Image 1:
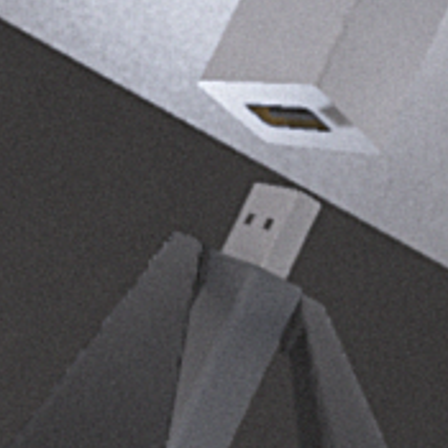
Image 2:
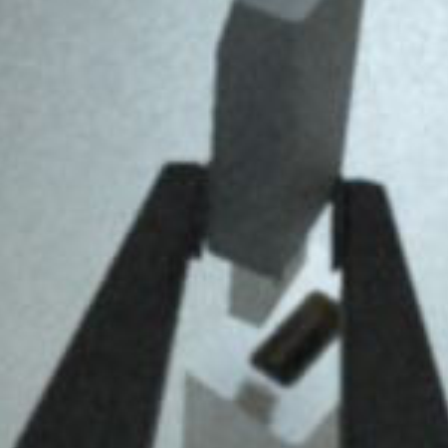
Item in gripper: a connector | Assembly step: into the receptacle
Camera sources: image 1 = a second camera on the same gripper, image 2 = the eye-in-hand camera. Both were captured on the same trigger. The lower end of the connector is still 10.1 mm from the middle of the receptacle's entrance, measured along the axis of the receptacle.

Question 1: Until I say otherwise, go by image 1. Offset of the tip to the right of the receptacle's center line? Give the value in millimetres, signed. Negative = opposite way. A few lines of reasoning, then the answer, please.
Tip at (287, 193), receptacle at (287, 117)
Gap along the axis ≈ 10.1 mm
Pushed straight in, it lands at (316, 132)
Its miss has a component of 33.0 px right
Scale that way ≈ 6.86 px/mm
Offset = 33.0 / 6.86 = 4.8 mm
=> 4.8
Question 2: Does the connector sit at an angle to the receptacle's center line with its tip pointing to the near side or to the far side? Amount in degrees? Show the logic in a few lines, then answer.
If it were straight, the connector would be seen about 75° from end-on
It's seen about 80° from end-on
Its back end leans 80 - 75 = 5° to the far side, so its tip points to the near side
=> Near side, 5°
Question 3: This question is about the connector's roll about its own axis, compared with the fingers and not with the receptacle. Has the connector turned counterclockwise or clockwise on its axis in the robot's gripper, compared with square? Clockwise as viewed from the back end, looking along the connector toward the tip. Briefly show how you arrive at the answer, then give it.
Across its tip, its midline runs from (276, 186) to (298, 200)
Square in the fingers, that would run from (273, 186) to (300, 200)
So it's rolled about 23° clockwise
=> Clockwise
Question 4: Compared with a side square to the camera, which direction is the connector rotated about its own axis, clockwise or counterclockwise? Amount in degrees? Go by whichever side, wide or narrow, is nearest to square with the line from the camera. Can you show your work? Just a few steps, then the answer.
Across its tip, its midline runs from (276, 186) to (298, 200)
Square to the camera, that would run from (273, 186) to (301, 200)
So it's rolled about 32° clockwise
=> Clockwise, 32°
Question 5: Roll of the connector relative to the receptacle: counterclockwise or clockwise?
Counterclockwise
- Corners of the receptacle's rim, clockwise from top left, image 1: (246, 105), (307, 109), (328, 129), (268, 124)
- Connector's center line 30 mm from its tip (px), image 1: (196, 380)
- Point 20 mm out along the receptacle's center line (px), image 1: (228, 238)
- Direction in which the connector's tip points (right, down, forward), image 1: [0.43, -0.90, 0.05]
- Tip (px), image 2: (267, 288)
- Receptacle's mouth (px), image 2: (302, 337)
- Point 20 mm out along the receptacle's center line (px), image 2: (315, 238)
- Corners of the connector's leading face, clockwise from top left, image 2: (273, 247), (307, 261), (261, 330), (226, 315)
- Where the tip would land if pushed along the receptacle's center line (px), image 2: (262, 336)
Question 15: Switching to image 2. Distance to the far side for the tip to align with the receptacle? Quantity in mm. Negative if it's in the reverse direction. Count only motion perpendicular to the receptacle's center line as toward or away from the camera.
0.5
